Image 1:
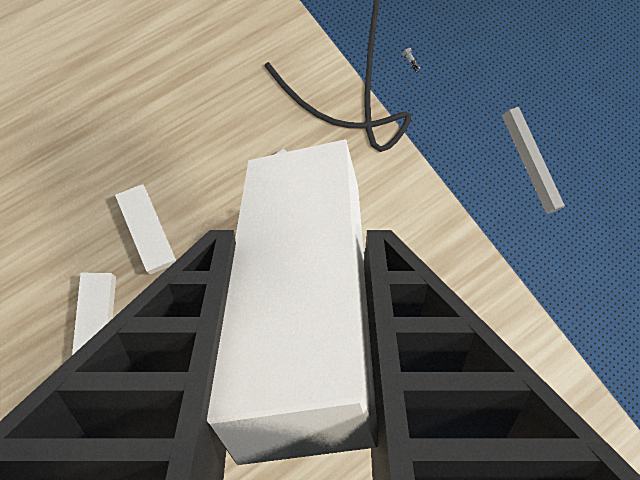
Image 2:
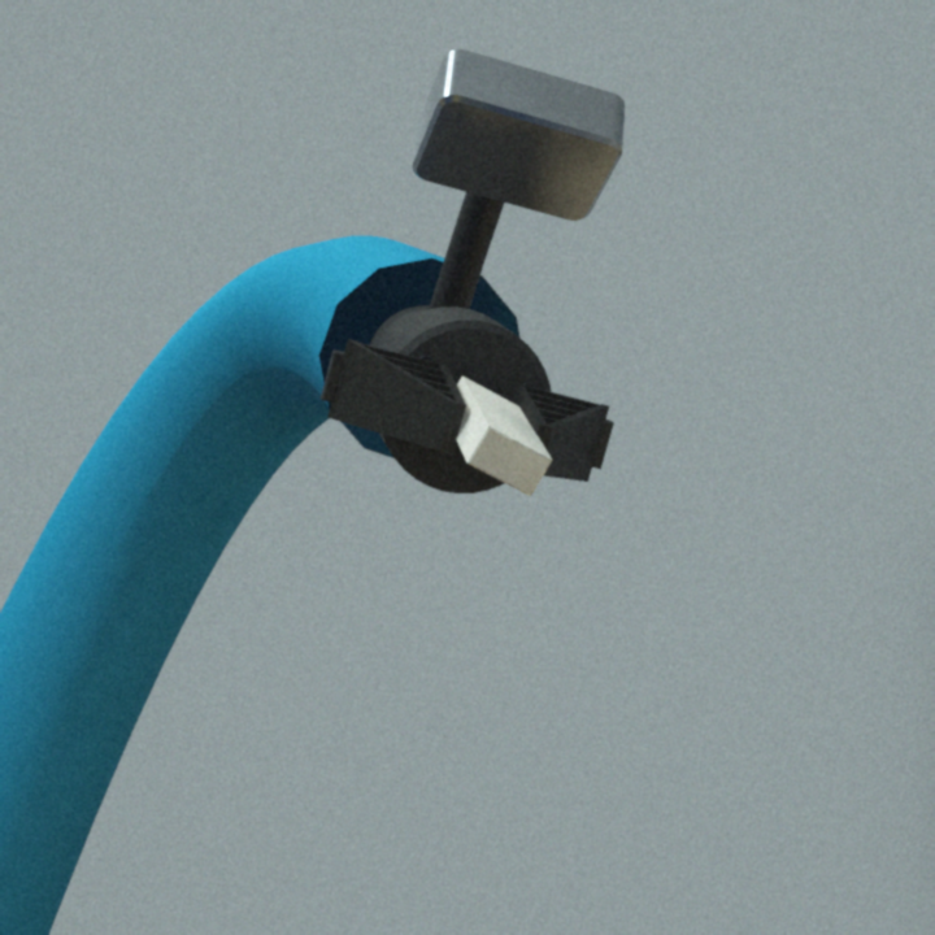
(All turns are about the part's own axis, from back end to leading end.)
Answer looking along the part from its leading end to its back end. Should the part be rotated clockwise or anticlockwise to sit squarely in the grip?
anticlockwise

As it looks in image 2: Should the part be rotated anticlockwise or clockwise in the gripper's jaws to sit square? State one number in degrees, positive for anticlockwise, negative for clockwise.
14.0

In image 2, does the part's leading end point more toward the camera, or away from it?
toward

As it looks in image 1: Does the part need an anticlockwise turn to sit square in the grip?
no

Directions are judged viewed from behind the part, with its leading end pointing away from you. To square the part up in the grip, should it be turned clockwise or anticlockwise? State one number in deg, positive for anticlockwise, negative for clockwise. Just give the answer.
-14.0
